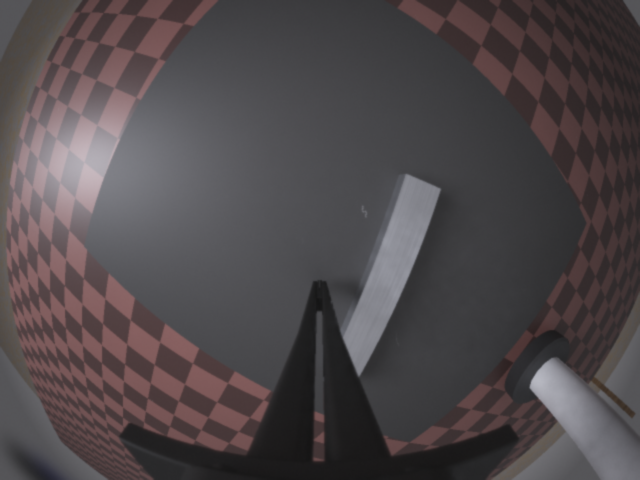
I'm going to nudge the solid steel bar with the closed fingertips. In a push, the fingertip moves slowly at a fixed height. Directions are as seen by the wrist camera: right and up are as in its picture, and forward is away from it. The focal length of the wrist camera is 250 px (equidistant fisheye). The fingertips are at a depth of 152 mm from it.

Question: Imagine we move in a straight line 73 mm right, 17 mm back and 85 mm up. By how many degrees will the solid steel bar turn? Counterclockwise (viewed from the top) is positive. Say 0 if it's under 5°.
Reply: -8

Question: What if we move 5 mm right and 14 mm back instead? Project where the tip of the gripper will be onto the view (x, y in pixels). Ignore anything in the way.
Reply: [327, 291]
